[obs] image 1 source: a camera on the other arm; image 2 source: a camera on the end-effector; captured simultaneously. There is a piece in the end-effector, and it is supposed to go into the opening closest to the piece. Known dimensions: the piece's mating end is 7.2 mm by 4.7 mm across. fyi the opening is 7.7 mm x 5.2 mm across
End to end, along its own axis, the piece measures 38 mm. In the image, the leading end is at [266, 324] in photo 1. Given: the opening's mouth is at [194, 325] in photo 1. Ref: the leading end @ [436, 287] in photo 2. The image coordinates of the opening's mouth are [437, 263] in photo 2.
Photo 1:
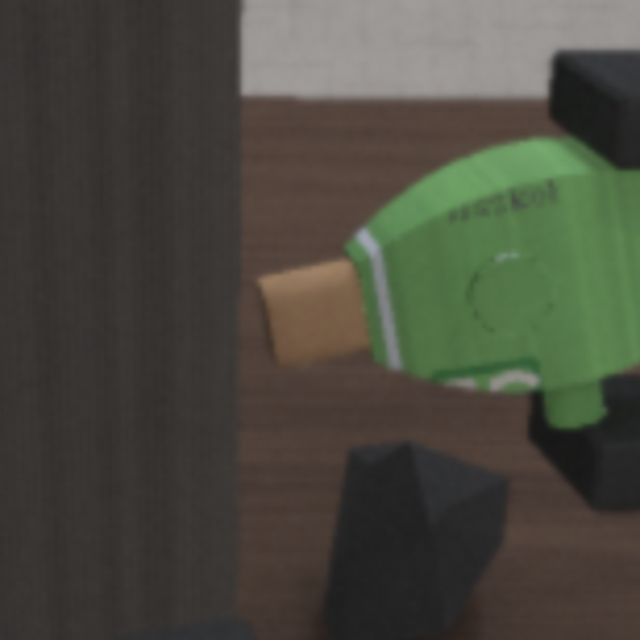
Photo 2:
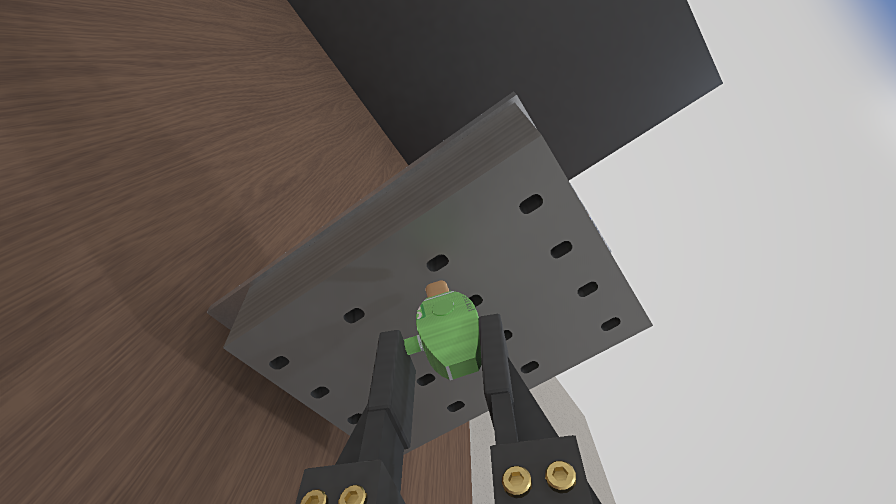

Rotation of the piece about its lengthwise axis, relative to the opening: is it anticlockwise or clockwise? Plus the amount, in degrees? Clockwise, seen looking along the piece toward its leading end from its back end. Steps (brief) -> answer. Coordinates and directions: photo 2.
Across its leading end, its midline runs from [425, 290] to [446, 284]
Matched to the opening, that would run from [427, 293] to [445, 281]
So it's rolled about 22° clockwise
Answer: clockwise, 22°
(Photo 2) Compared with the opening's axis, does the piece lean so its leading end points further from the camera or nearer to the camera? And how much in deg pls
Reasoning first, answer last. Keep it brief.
If it were straight, the piece would be seen about 37° from end-on
It's seen about 36° from end-on
Its back end leans 37 - 36 = 1° nearer to the camera, so its leading end points further from the camera
Answer: further, 1°
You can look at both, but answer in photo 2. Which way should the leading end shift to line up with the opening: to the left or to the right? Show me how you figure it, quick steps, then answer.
Leading end at [436, 287], opening at [437, 263]
Gap along the axis ≈ 6.5 mm
Pushed straight in, it lands at [434, 276]
Its miss has a component of 4.4 px to the left
Scale that way ≈ 2.97 px/mm
Offset = 4.4 / 2.97 = 1.5 mm
Answer: right
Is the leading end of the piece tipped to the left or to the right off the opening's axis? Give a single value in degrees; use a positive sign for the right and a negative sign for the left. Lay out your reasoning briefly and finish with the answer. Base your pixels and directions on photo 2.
Leading end at [436, 287]
30 mm back along its center line: [456, 349]
If it were straight, that would be at [444, 354]
The difference has a component of 12.0 px to the right
At about 3.68 px/mm, that's 12.0 / 3.68 = 3.3 mm
Its back end leans asin(3.3 / 30) = 6° that way, so its leading end points to the left
Answer: -6
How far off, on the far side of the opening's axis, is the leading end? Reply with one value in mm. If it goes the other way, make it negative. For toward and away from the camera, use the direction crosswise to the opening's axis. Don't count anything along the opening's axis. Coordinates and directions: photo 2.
5.1
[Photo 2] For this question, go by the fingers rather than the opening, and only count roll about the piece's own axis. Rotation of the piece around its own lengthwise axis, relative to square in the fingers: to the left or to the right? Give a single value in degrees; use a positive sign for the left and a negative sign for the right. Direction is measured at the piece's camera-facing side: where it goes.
0
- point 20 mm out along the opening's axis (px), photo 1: [448, 296]
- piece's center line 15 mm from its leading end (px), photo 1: [451, 283]
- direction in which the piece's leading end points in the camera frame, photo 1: [-0.97, 0.21, -0.09]
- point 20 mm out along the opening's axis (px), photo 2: [442, 300]
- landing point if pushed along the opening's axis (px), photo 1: [185, 333]
